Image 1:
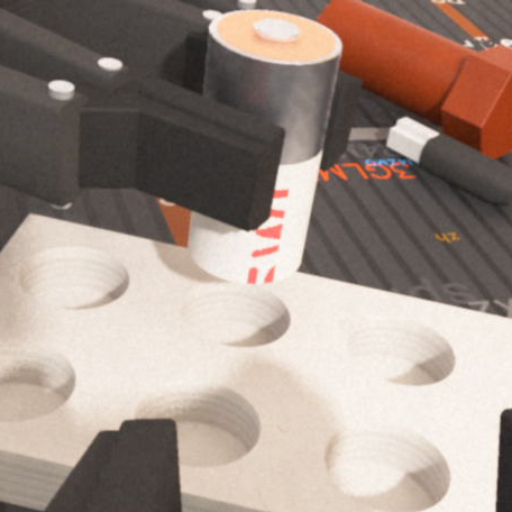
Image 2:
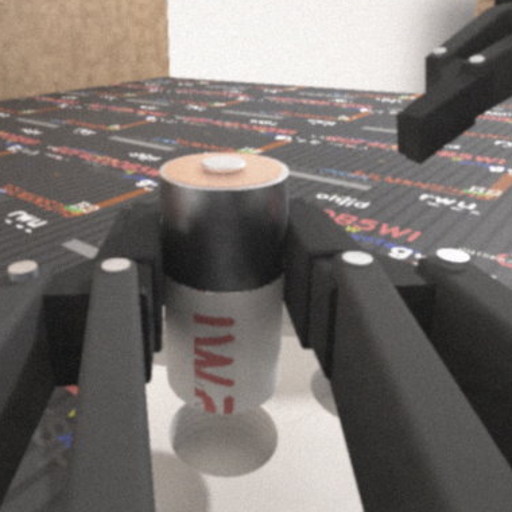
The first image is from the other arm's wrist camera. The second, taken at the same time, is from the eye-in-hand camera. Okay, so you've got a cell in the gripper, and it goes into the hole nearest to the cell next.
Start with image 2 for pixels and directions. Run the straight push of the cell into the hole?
Yes. It's lined up and straight, so guide it straight in.
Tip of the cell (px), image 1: (244, 252)
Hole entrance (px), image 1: (236, 312)
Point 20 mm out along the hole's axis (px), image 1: (247, 241)
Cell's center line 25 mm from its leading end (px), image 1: (259, 152)
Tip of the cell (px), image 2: (222, 374)
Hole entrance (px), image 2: (222, 431)
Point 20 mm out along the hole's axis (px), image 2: (222, 362)
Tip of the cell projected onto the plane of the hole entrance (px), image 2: (222, 431)
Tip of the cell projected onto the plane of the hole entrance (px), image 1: (235, 312)
